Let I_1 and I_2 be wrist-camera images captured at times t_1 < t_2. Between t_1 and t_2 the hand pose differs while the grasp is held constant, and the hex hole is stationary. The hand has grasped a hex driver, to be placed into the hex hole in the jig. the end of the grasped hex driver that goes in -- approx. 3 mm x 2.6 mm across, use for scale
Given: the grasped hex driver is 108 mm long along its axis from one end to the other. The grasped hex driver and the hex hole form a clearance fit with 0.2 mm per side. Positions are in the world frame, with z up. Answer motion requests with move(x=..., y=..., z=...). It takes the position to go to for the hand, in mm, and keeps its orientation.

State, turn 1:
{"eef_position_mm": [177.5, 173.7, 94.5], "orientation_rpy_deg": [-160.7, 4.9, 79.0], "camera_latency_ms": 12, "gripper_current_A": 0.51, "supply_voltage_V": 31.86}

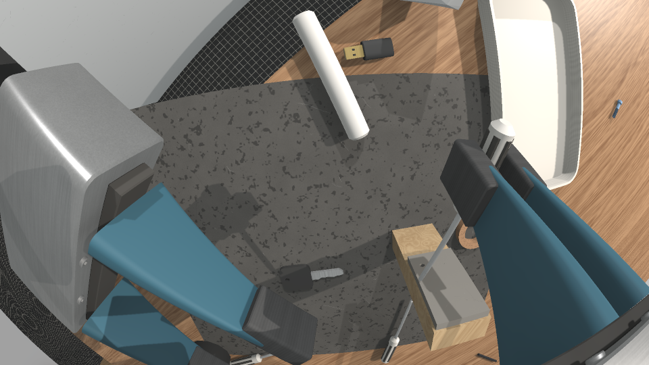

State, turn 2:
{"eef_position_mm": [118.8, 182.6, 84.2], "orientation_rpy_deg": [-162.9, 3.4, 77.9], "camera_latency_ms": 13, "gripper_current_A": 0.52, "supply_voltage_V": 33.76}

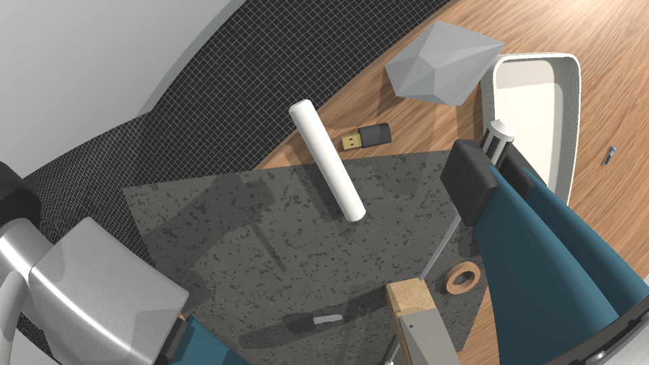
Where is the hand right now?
[118.8, 182.6, 84.2]
